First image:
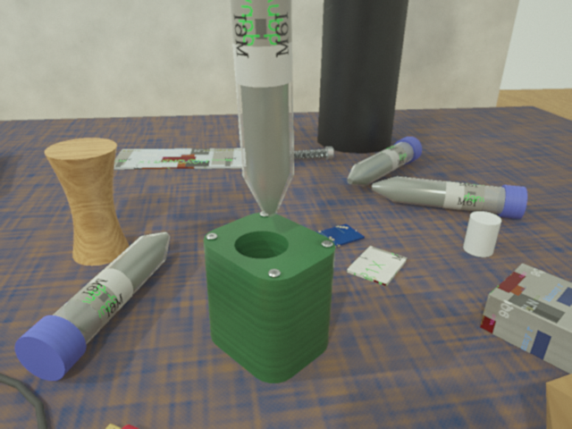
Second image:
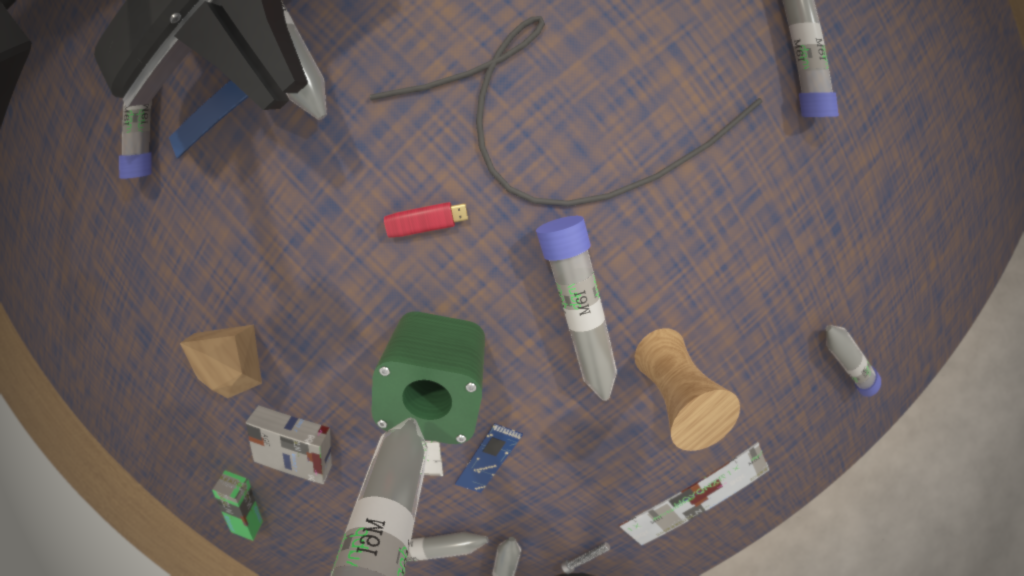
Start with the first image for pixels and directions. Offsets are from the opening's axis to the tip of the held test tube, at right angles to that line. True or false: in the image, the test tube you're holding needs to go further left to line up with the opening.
True
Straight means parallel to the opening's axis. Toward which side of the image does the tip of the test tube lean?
Right
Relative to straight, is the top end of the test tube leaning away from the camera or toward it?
It leans 2.9 degrees toward the camera.
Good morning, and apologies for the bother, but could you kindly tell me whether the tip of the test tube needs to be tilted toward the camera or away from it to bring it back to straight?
Toward
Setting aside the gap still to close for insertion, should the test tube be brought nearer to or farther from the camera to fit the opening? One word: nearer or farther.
farther
